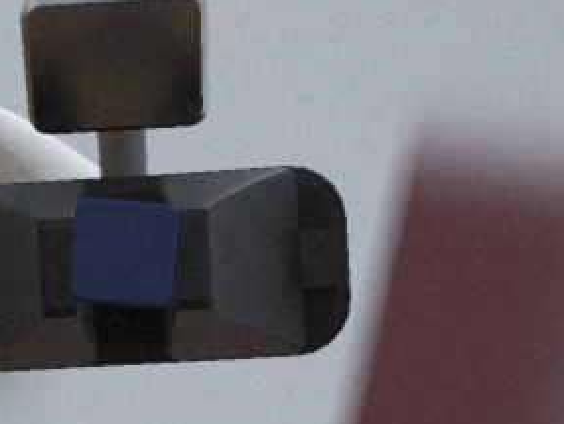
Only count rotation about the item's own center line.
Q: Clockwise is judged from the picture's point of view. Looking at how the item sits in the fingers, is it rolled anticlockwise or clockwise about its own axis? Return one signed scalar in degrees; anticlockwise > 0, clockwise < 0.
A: -9
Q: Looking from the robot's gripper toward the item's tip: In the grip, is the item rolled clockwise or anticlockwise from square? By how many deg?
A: Anticlockwise, 9°
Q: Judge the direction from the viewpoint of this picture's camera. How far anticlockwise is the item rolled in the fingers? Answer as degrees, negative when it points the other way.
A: -9
